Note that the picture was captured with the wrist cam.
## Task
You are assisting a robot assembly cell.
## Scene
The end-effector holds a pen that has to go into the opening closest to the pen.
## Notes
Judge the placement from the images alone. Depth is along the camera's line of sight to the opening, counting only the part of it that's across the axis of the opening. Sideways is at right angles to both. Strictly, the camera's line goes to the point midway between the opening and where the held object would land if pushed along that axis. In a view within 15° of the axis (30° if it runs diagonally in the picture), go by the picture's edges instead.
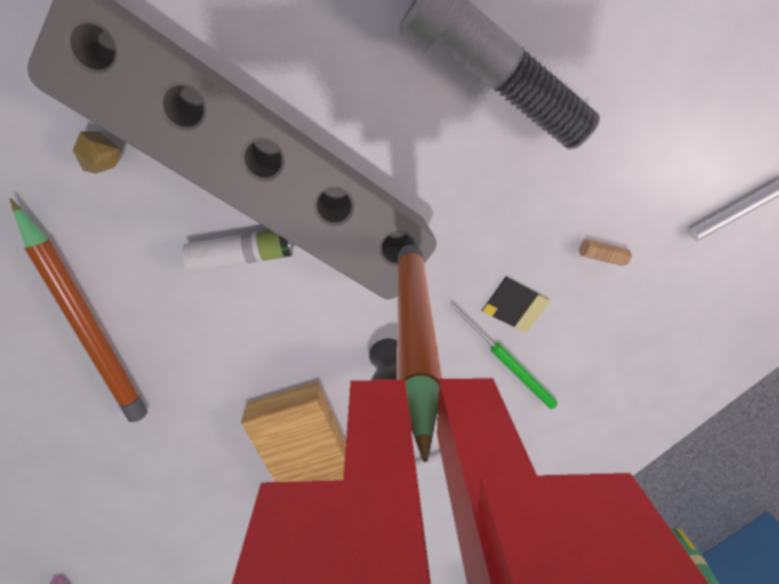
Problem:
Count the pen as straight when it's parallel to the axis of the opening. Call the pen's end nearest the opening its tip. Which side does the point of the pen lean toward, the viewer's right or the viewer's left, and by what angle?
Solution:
The viewer's right, 5°

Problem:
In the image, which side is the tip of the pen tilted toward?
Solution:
Right

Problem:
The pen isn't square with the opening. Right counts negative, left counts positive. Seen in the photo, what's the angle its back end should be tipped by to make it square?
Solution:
-5°

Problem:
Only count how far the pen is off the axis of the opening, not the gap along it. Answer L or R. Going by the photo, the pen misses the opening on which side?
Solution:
R

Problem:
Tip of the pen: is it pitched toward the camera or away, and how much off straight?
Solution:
Away, 6°

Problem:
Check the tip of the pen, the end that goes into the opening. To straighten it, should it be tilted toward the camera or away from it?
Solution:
Toward the camera
